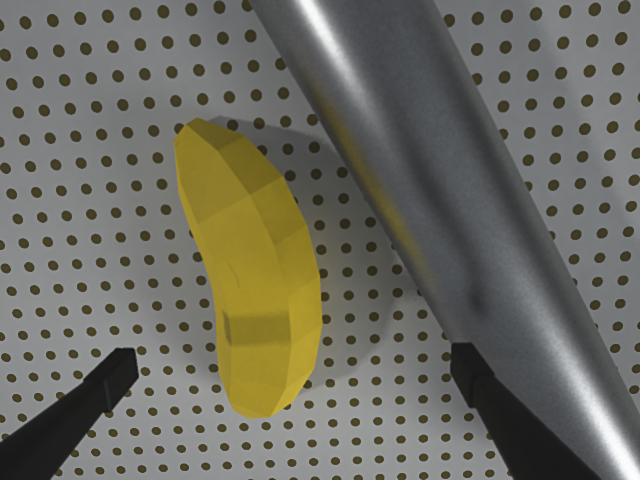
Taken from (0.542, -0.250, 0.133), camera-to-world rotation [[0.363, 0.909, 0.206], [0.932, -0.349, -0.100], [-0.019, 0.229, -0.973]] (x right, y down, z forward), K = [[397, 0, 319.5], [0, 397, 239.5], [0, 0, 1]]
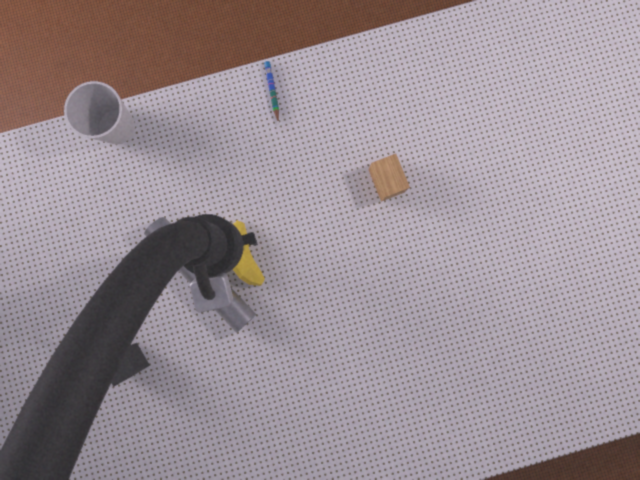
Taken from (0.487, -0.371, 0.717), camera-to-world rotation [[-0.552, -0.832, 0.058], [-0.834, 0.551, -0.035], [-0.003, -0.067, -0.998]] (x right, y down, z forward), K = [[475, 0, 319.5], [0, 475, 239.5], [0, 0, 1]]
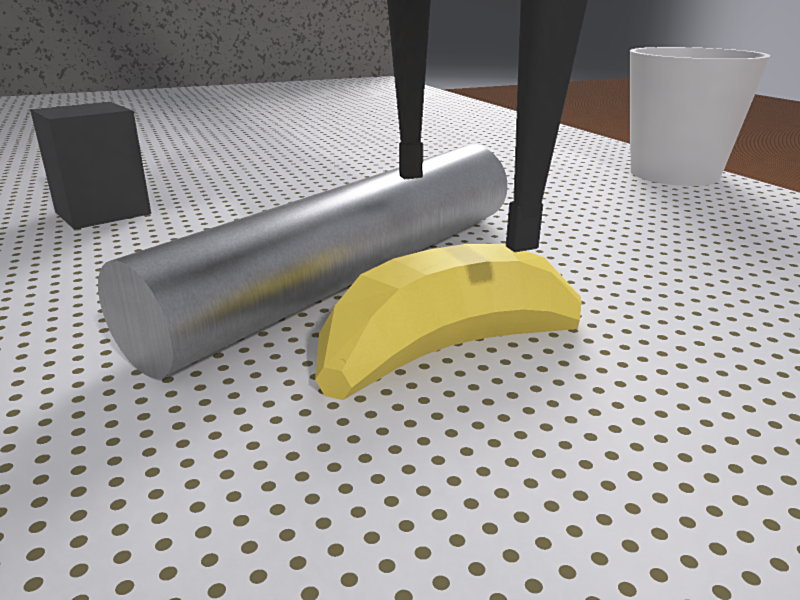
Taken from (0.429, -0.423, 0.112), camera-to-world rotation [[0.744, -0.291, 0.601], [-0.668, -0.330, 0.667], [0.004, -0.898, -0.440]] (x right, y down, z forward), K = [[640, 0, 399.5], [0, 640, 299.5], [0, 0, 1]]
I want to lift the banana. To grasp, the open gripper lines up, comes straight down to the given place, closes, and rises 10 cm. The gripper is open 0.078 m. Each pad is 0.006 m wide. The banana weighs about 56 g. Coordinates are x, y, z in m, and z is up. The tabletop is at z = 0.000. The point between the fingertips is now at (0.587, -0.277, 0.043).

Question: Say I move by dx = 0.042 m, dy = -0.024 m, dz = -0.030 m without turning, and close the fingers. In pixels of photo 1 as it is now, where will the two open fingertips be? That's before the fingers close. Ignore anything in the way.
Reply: (170, 439) and (392, 437)

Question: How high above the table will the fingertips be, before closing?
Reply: 0.013 m

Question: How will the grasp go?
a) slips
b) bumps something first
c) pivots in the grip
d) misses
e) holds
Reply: d

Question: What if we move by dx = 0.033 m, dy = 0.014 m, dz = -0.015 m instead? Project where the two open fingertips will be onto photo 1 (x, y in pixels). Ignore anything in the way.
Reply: (253, 413) and (514, 410)

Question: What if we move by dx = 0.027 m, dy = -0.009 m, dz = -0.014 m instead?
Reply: (172, 422) and (432, 420)

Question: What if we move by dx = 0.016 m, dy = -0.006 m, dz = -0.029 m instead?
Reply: (184, 362) and (420, 358)
